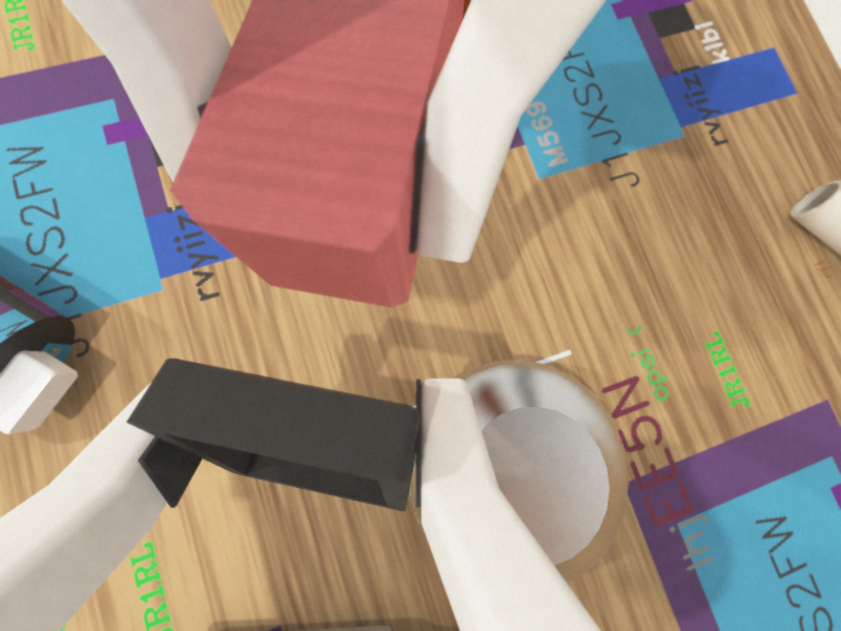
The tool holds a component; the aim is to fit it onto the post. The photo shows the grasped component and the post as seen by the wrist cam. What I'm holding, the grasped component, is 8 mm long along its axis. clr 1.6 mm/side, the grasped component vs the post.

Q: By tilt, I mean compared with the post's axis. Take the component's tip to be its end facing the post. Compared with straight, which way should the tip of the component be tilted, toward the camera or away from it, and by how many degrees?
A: Toward the camera, 17°
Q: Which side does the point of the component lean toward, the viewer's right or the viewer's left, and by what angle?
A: The viewer's right, 6°
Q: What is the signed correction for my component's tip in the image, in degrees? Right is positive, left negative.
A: -6°
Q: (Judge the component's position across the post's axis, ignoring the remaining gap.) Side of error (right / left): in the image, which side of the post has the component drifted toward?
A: Right
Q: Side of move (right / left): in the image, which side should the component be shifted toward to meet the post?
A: Left
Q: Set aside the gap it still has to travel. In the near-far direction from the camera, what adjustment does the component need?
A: Move it nearer the camera.
